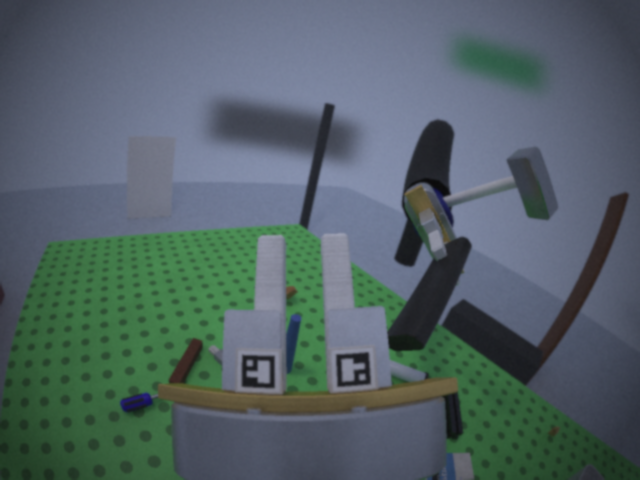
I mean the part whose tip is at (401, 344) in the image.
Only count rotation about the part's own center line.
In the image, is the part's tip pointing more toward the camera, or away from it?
Toward
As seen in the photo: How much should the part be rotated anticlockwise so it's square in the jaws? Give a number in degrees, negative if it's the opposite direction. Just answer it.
-13
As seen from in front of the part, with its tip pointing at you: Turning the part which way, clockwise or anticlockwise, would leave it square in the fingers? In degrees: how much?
13° clockwise
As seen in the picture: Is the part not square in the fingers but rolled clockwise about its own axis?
No
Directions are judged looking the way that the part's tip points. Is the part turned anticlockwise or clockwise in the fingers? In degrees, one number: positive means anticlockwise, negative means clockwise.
-13
